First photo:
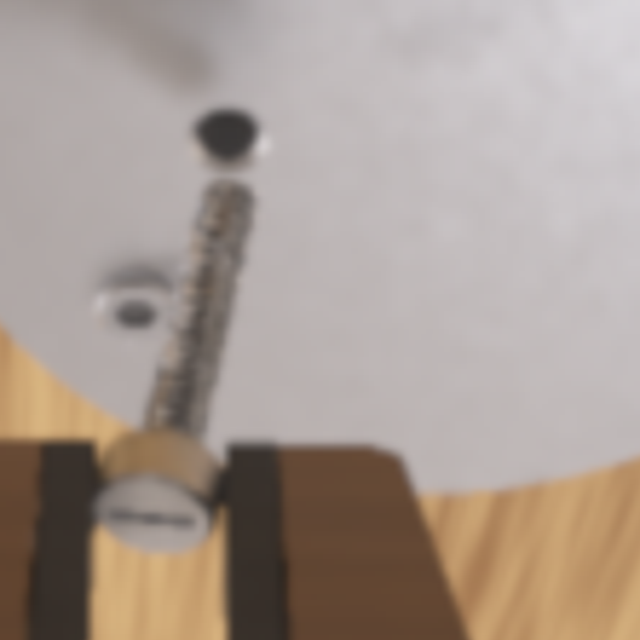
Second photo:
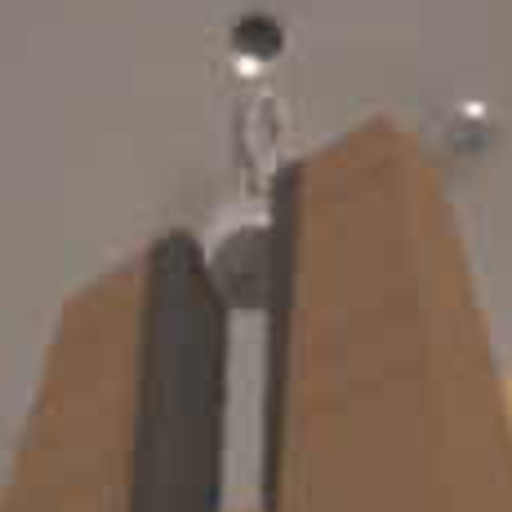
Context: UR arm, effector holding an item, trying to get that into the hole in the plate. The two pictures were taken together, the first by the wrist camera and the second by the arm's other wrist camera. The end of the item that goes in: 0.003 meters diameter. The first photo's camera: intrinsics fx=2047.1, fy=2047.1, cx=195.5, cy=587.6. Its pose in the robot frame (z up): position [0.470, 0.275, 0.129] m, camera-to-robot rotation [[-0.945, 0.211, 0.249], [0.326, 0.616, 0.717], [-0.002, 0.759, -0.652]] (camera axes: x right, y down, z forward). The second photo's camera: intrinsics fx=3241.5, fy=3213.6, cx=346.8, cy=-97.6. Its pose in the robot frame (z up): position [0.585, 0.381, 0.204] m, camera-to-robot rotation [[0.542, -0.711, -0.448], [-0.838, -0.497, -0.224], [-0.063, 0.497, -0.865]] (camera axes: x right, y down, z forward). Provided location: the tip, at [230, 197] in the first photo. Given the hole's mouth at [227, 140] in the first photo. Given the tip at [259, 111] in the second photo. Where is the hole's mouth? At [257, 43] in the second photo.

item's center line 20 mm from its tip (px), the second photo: [258, 264]

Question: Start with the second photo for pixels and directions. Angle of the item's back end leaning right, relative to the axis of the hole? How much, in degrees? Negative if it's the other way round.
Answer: +3.4

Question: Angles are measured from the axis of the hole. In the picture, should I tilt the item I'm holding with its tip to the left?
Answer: No
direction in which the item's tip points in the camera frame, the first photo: [0.18, -0.80, 0.58]
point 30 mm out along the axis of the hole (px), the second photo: [206, 353]
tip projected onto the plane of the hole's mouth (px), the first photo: [228, 123]
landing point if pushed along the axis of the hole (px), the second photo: [267, 56]
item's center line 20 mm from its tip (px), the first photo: [154, 509]

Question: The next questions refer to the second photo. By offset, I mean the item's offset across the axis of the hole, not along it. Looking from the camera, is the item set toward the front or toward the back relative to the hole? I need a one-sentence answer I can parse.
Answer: It is set toward the back.

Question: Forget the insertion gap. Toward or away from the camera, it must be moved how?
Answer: Toward the camera

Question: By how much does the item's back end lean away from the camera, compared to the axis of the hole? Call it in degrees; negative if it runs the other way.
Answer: -10.7

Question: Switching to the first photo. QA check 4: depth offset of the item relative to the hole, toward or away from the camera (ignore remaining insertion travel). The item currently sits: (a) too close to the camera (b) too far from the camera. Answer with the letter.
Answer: a

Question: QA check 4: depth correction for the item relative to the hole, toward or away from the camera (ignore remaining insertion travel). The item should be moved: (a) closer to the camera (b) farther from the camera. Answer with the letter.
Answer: b

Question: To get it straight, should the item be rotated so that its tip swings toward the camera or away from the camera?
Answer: Away from the camera

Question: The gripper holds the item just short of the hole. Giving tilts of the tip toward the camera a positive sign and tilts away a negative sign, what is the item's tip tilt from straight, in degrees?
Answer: +4.6°
